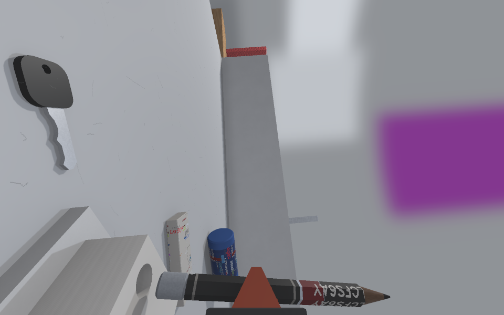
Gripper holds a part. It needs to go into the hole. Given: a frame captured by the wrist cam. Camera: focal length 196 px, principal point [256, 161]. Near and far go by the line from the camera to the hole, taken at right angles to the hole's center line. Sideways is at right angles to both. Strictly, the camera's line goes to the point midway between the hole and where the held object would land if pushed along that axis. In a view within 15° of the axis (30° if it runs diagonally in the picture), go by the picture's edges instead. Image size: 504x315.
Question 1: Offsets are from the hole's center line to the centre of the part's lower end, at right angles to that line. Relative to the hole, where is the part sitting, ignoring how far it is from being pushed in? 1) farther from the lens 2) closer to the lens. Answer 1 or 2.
1
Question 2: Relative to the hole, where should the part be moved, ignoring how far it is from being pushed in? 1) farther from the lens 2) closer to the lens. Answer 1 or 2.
2
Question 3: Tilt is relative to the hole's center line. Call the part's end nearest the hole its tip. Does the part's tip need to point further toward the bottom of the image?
Yes
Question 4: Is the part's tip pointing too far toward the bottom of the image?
No
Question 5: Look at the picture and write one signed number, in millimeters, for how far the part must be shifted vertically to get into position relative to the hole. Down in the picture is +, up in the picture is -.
-2.3 mm
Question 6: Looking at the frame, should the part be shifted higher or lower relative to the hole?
Higher
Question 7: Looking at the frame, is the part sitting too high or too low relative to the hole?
Too low
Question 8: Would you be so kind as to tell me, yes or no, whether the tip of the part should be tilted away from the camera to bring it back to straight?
Yes
